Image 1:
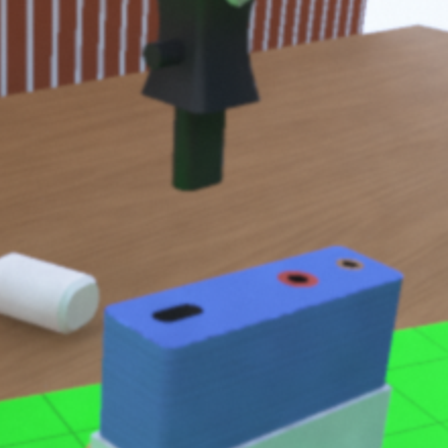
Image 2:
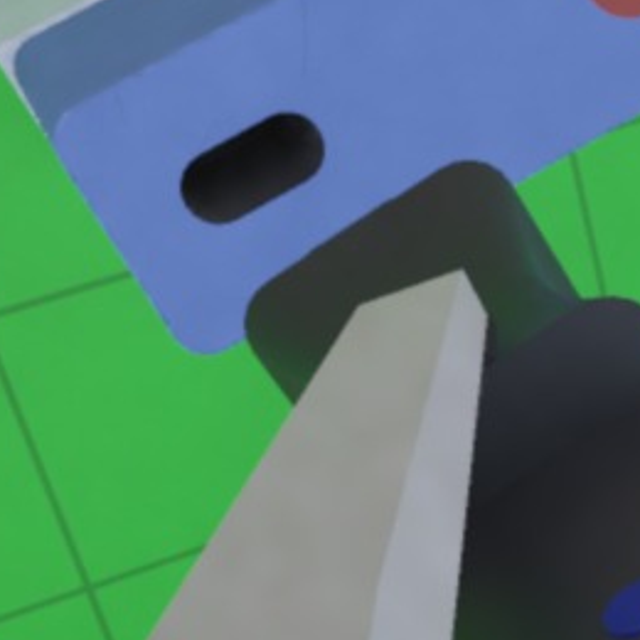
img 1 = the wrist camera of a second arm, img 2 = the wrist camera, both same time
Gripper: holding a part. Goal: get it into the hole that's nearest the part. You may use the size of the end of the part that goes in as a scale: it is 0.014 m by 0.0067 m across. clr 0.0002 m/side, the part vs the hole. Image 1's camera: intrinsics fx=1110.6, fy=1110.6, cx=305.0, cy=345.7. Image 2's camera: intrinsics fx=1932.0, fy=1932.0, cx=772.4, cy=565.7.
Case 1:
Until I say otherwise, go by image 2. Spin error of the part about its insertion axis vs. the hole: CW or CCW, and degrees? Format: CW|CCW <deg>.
CCW 5
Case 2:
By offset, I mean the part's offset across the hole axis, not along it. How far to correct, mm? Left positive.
3 mm
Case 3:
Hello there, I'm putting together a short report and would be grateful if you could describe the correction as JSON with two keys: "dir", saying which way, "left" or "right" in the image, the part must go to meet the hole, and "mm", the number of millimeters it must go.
{"dir": "left", "mm": 3}
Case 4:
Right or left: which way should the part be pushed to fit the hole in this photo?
It should be pushed to the left.
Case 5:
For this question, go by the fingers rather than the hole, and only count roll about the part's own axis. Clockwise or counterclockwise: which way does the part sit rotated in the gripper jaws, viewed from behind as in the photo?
Counterclockwise
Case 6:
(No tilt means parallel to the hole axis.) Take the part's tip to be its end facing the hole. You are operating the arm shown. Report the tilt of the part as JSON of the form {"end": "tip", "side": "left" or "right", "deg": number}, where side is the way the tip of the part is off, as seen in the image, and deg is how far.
{"end": "tip", "side": "right", "deg": 2}
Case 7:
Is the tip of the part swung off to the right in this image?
Yes.
